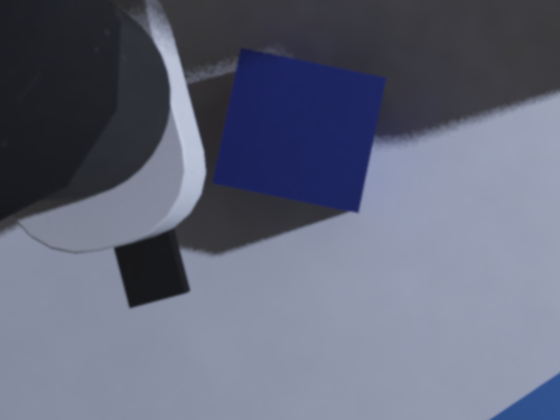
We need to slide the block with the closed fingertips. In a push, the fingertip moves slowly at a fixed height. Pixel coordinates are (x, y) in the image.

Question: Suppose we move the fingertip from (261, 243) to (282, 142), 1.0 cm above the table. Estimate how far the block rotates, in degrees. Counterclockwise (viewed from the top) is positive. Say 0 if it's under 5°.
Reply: -19
